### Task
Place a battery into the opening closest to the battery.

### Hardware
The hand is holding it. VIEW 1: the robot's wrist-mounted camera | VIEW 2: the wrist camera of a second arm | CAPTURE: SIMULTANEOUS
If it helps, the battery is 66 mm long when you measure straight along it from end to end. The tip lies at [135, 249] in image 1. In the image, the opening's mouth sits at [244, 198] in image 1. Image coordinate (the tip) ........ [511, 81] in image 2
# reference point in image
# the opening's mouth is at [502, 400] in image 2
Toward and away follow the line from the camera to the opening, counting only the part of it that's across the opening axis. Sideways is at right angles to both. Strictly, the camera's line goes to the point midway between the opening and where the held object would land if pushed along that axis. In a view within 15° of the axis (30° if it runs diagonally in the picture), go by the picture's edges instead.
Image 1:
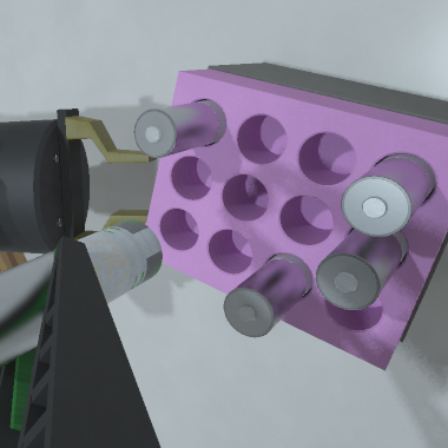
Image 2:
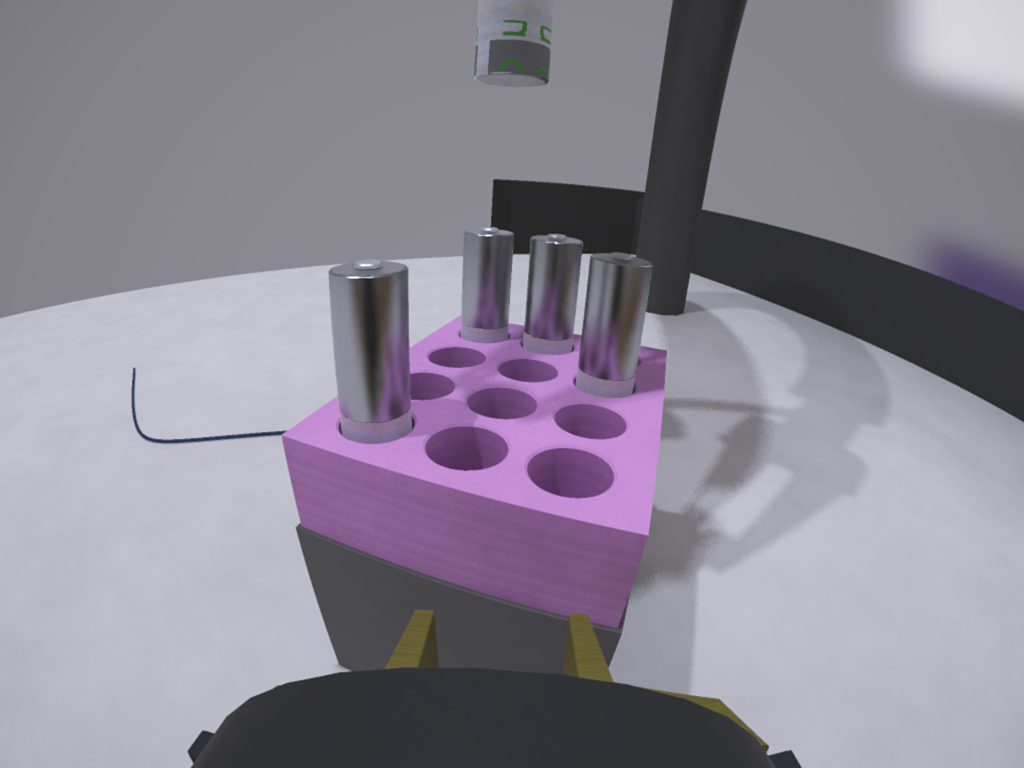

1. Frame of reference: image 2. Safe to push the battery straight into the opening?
Not yet. Move the battery 0.0027 m to the right and 0.0028 m toward the viewer. Then push it straight in.
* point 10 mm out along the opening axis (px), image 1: [234, 203]
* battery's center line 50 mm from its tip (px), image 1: [12, 311]
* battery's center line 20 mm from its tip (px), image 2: [516, 8]
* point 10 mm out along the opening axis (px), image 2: [504, 368]
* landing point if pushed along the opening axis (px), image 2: [493, 395]
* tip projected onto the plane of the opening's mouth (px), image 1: [250, 192]
